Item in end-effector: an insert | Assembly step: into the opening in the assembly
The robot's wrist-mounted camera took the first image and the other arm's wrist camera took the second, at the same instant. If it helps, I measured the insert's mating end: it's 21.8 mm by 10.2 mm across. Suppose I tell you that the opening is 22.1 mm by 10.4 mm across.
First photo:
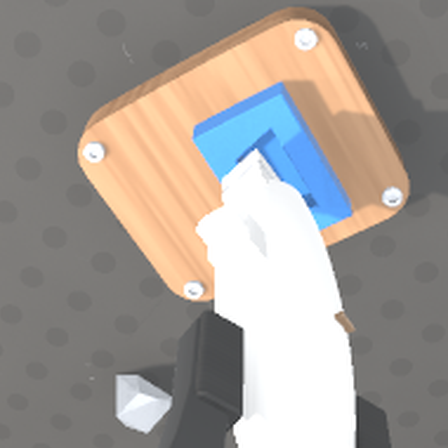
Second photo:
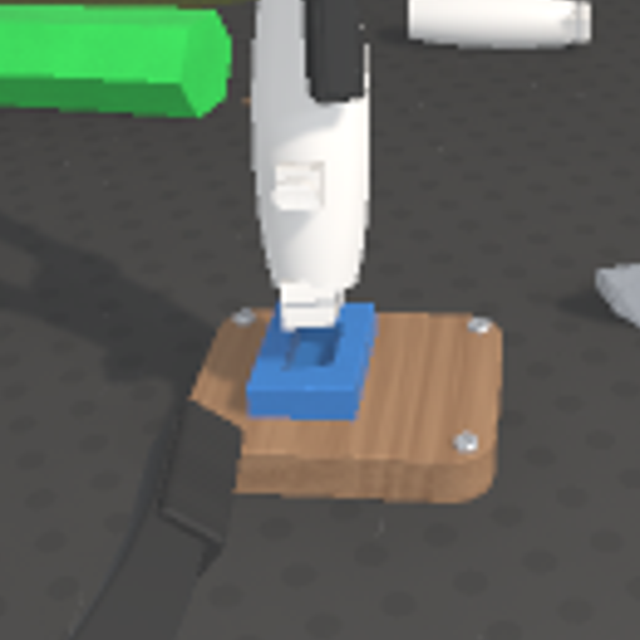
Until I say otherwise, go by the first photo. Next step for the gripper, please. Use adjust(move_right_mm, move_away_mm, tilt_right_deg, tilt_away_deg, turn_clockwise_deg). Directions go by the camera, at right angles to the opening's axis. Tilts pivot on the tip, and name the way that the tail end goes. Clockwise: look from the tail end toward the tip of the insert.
adjust(2.9, 1.8, -5, -10, 1)
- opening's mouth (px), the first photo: (274, 178)
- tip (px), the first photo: (261, 191)
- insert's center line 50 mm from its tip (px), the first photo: (287, 370)
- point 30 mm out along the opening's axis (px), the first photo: (276, 248)
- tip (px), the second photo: (316, 312)
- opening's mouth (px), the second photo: (313, 342)
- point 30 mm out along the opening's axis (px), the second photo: (303, 218)
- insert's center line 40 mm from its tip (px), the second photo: (311, 124)
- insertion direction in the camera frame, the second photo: [0.02, 0.74, 0.67]
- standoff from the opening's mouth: 10 mm
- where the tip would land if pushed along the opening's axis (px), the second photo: (319, 350)
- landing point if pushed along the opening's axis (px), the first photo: (261, 171)
